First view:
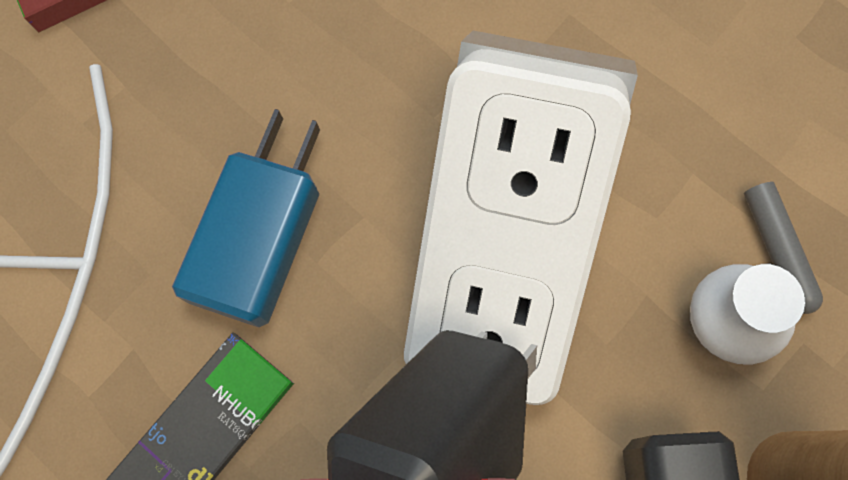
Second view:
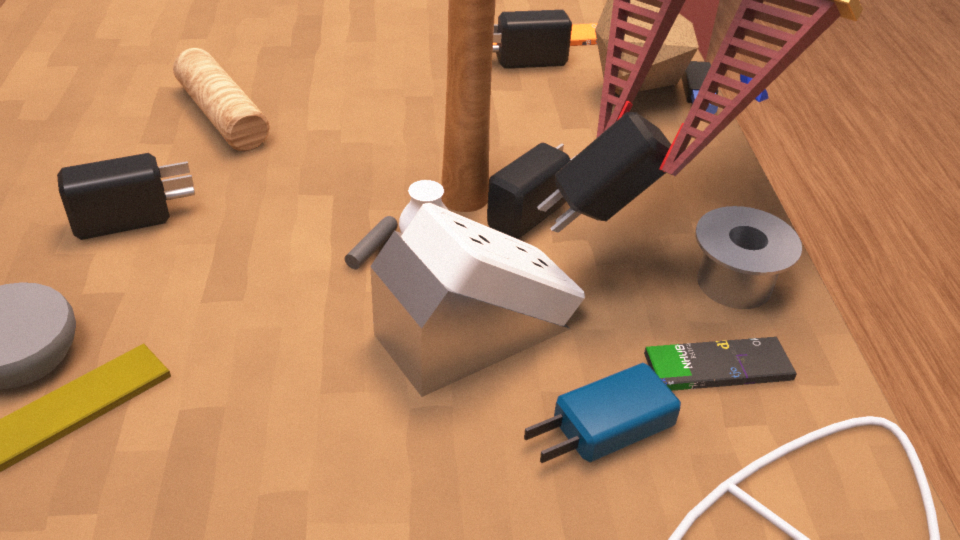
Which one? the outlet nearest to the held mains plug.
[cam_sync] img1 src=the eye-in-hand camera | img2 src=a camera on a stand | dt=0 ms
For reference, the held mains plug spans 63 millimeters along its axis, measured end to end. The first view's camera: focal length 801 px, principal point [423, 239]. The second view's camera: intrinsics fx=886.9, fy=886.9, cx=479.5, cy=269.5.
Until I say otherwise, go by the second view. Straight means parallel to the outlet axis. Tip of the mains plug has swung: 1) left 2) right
1
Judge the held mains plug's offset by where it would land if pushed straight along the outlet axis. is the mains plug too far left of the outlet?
yes
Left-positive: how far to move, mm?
-4 mm
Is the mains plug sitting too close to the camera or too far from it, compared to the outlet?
Too far
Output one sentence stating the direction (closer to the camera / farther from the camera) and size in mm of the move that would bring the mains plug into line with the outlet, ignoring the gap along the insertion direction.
Move it 4 mm closer to the camera.
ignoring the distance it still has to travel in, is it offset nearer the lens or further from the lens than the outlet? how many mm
further from the lens, 4 mm
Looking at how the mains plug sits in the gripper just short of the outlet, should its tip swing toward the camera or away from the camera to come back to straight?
Its tip should swing 8° toward the camera.
